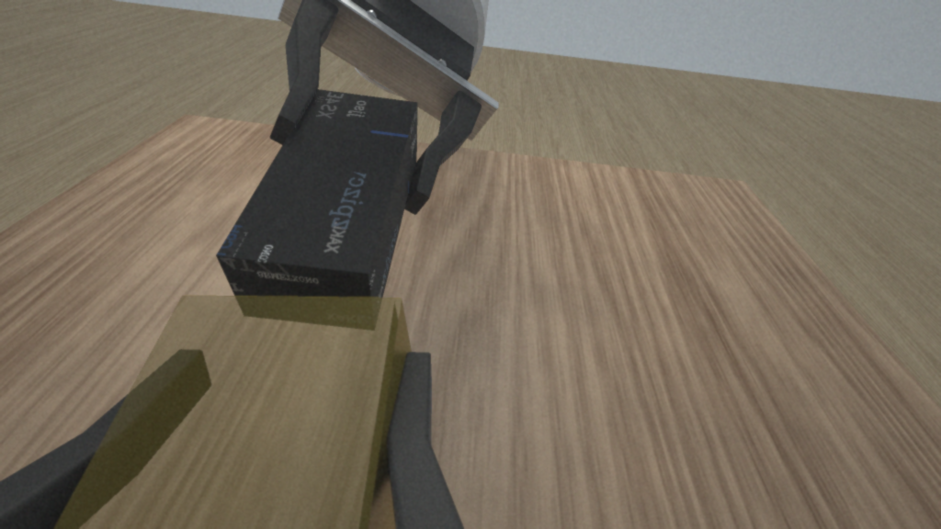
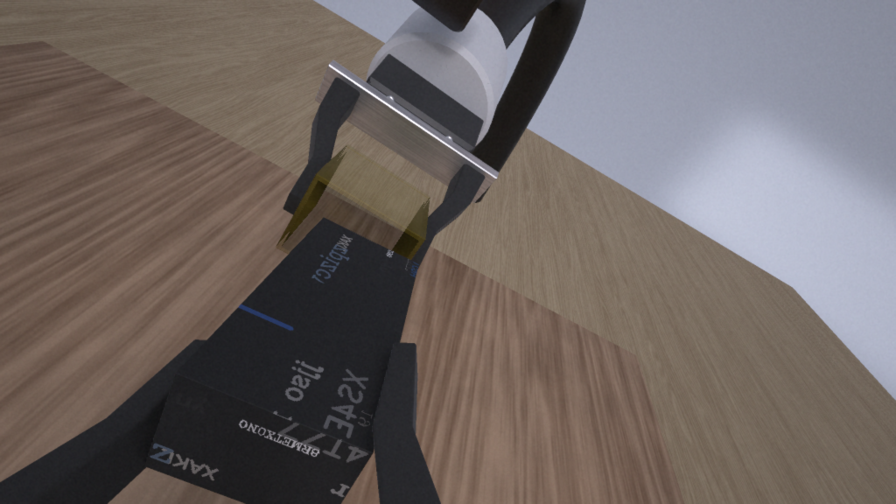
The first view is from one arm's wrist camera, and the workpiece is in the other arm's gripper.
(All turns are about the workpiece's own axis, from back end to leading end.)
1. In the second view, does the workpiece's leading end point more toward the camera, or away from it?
away
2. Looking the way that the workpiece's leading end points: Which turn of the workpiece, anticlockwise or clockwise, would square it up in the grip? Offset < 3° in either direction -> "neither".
anticlockwise
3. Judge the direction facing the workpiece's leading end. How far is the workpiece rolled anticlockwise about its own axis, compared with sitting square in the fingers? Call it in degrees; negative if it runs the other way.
28
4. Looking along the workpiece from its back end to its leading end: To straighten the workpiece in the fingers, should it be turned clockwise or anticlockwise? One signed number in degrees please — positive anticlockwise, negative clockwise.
28
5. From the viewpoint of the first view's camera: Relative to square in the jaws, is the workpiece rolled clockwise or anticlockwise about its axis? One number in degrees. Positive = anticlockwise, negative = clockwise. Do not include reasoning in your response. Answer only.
28
